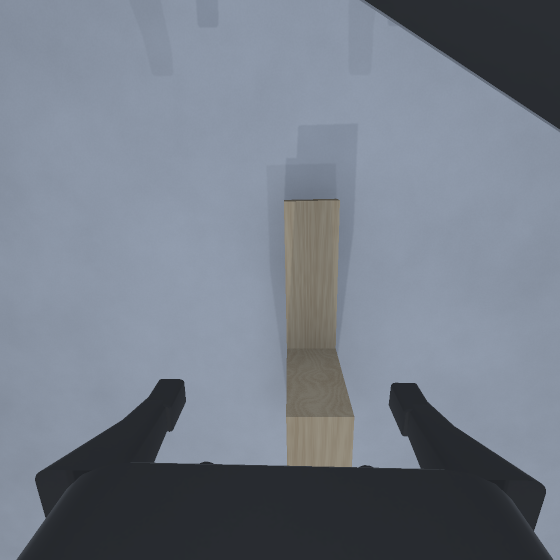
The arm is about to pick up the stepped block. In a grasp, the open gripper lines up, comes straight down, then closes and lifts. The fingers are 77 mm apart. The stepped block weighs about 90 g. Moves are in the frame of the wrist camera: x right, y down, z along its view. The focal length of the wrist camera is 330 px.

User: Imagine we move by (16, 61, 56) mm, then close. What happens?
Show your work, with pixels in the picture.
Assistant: Open fingertips: (243, 468) and (384, 471)
Their height above the table: 52 mm
Way in: clear.
The fingers overlap it by 21 mm from their tips.
Width at the pads: 29 mm
Once gripped, the pads press on it head-on.
Weight: about 90 g
Center of mass: (313, 379), 42 mm horizontally from the middle of where it's gripped
The pads can hold that.
Answer: It's held firmly, and lifts cleanly.

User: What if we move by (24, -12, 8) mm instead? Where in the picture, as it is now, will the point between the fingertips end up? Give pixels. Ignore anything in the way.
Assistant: (347, 356)

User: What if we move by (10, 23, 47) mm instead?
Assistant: (304, 406)

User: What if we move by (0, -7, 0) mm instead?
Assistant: (286, 373)

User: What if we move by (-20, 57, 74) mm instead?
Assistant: (251, 445)

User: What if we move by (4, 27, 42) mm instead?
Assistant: (292, 418)

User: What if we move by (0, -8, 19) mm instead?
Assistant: (285, 359)
